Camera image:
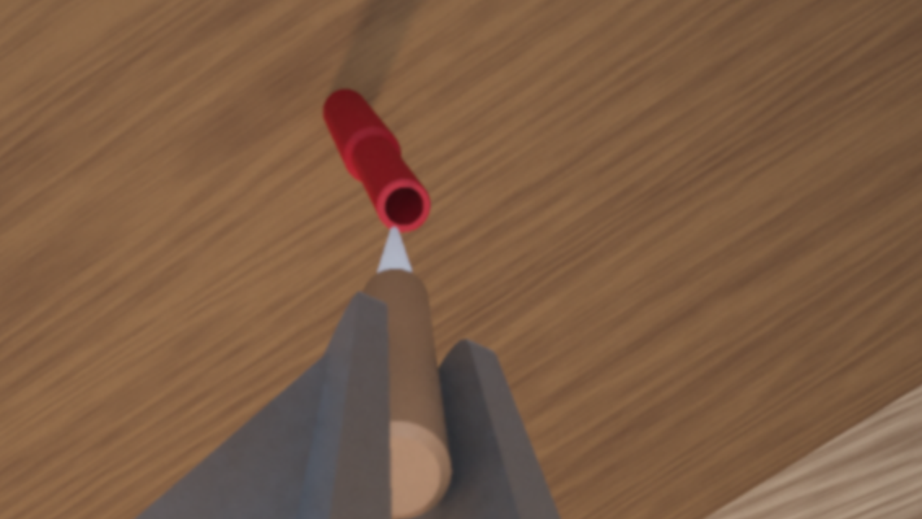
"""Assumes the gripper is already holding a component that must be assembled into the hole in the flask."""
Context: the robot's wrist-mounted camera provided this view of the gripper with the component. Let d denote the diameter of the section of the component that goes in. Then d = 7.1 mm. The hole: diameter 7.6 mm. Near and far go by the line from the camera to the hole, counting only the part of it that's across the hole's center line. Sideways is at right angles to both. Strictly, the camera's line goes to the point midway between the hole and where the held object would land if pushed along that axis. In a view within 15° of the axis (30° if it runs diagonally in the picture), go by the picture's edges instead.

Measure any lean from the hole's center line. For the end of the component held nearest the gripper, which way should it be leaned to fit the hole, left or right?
right
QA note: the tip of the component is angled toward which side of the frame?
Right
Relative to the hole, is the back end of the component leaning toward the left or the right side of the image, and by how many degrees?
Toward the left side, 5 degrees
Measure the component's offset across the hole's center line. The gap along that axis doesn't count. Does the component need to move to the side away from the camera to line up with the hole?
No
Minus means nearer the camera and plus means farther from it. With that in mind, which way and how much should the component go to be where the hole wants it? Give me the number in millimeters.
-2 mm
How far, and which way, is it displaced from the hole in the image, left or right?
4 mm left
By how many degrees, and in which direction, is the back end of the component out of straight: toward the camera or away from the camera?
7°, toward the camera
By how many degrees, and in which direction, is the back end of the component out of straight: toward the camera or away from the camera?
7°, toward the camera
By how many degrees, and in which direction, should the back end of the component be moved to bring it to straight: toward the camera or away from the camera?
7°, away from the camera
